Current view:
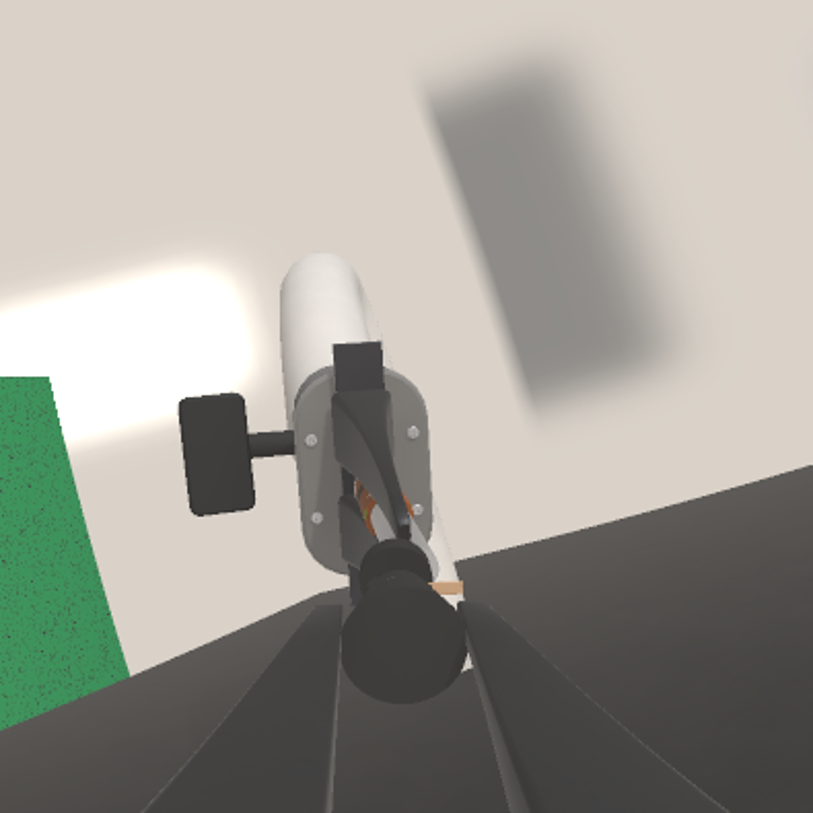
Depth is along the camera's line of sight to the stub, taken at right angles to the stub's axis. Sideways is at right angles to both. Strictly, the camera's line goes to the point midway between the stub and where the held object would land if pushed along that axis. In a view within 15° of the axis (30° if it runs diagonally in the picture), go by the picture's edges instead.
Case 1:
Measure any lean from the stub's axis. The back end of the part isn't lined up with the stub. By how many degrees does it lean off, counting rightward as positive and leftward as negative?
-5°
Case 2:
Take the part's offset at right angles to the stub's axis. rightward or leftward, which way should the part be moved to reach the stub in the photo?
rightward
